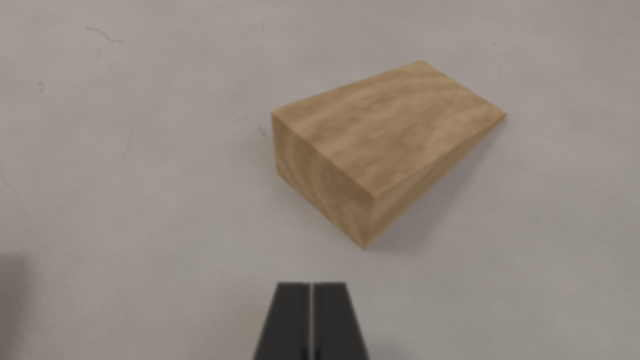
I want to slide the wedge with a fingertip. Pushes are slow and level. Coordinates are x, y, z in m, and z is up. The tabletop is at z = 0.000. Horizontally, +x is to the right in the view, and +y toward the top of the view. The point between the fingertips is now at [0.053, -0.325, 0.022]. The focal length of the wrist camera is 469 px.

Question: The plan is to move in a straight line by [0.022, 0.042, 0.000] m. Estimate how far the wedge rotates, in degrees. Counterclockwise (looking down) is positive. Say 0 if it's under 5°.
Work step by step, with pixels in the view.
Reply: The push goes from [311, 335] to [399, 169].
In the view, it goes mostly up.
The center of mass is at [380, 142]. Projected to the push's height, it's at [385, 114].
The push's line passes right of the center of mass.
Pushing up, right of the center of mass, turns it counterclockwise.
Answer: 11

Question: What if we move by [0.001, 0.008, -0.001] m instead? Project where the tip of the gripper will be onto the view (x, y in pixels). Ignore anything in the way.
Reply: [316, 300]
